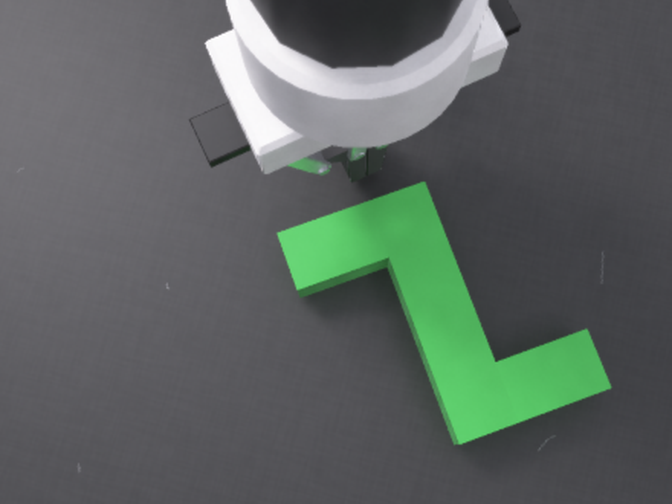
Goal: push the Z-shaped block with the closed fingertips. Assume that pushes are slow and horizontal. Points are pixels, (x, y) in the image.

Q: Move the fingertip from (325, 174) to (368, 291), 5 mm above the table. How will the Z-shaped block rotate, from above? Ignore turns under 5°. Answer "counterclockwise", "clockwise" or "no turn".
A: counterclockwise

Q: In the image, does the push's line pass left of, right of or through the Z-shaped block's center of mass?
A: Left of it

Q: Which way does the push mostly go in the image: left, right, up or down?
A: down
